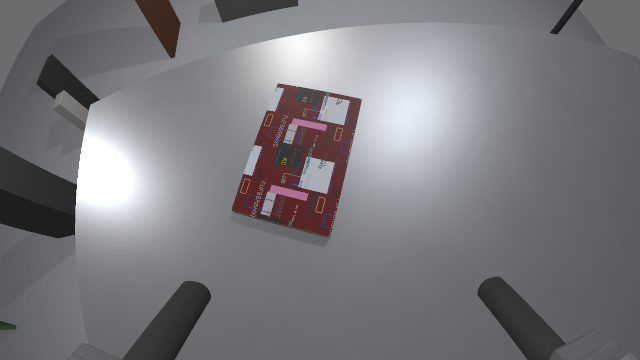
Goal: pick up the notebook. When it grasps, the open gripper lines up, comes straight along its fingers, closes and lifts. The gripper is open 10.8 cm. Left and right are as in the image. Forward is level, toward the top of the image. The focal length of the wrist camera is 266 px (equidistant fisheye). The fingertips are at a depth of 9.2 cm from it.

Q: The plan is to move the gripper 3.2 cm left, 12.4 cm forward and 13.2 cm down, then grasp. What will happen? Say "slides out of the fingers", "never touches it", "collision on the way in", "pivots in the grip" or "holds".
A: holds

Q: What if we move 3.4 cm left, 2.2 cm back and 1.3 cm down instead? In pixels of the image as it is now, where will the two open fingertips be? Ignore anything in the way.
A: (162, 323) and (393, 341)

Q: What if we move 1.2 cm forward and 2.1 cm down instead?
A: (230, 263) and (452, 261)

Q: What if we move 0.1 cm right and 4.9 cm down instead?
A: (247, 283) and (433, 281)
